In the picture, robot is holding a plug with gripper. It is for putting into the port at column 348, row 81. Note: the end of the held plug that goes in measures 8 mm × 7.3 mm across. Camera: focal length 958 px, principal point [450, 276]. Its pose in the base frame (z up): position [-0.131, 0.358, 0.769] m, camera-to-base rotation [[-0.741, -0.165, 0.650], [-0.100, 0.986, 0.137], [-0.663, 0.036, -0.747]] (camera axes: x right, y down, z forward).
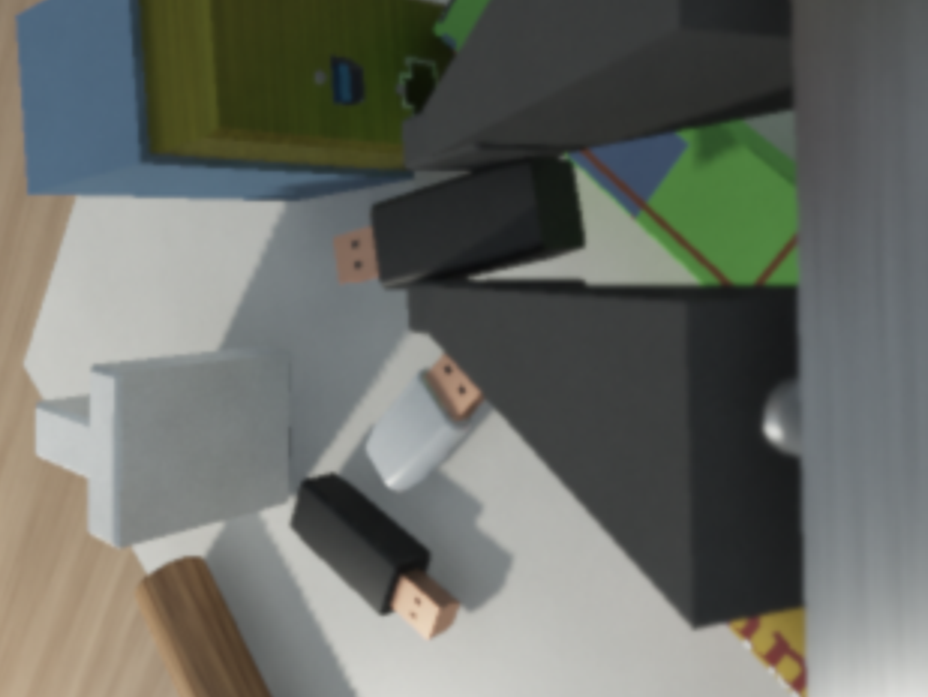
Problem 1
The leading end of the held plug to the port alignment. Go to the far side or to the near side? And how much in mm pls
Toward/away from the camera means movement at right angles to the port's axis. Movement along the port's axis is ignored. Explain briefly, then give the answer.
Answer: Tip at [350, 260], port at [348, 81]
Gap along the axis ≈ 0.6 mm
Pushed straight in, it lands at [348, 260]
Its miss has a component of 37.9 px to the near side
Scale that way ≈ 4.14 px/mm
Offset = 37.9 / 4.14 = 9.2 mm
Final answer: far side, 9.2 mm
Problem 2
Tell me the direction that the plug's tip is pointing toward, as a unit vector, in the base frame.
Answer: [0.94, 0.33, -0.02]
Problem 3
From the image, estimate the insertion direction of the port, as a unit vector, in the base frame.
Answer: [0.97, 0.23, 0.00]
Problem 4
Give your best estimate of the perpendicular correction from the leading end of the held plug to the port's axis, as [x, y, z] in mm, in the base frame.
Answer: [7.3, -30.9, -3.0]
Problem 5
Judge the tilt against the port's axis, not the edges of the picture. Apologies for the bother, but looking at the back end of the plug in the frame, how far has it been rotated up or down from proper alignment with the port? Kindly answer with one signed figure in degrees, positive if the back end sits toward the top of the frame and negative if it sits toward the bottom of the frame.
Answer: +6°
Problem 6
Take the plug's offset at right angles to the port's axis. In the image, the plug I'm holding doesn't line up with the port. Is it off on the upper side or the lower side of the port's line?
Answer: lower
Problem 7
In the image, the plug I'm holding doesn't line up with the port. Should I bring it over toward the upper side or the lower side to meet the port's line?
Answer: upper
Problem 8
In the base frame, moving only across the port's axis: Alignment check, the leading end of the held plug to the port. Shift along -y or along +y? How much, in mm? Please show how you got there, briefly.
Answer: Move toward the bottom of the picture ≈ -30.6 mm, along [-0.23, 0.95, -0.19]
Move to the far side ≈ 9.1 mm, along [0.04, -0.19, -0.98]
y: -30.6 × 0.95 + 9.1 × -0.19 = -30.8 mm
Final answer: -y, 30.8 mm
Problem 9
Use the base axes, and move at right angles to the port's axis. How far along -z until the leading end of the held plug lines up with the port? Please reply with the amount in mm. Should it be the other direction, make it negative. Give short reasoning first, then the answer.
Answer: Move toward the bottom of the picture ≈ -30.6 mm, along [-0.23, 0.95, -0.19]
Move to the far side ≈ 9.1 mm, along [0.04, -0.19, -0.98]
z: -30.6 × -0.19 + 9.1 × -0.98 = -3.1 mm
Final answer: +3.1
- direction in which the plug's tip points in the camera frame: [-0.72, 0.17, 0.67]
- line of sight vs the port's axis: 45°
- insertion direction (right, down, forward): [-0.74, 0.07, 0.66]
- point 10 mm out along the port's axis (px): [387, 69]
